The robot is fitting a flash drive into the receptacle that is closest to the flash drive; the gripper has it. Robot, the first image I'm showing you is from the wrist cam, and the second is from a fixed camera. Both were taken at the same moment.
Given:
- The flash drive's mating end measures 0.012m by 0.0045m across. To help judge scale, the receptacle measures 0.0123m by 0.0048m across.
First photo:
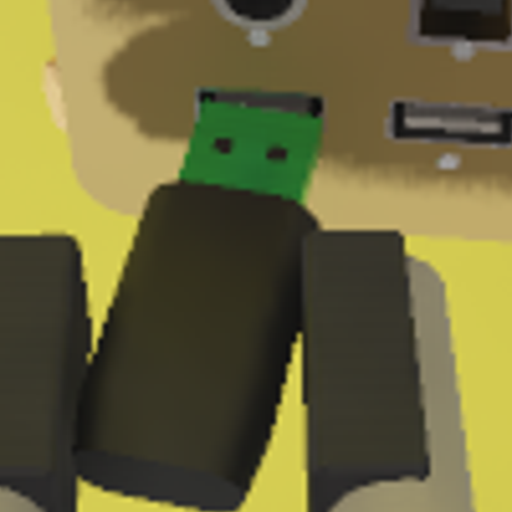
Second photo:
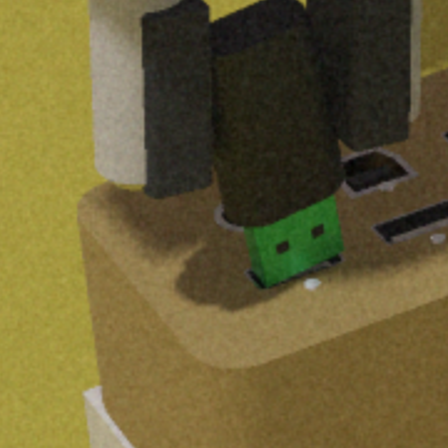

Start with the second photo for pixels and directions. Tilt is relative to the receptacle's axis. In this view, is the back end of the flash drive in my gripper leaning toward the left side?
Yes

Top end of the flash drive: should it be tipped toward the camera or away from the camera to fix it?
away

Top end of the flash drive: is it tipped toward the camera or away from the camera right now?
toward

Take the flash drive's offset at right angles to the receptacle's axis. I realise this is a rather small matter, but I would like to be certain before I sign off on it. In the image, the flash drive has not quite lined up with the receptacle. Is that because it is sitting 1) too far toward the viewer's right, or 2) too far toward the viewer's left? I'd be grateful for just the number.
1

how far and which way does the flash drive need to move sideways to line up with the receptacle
0.6 mm left
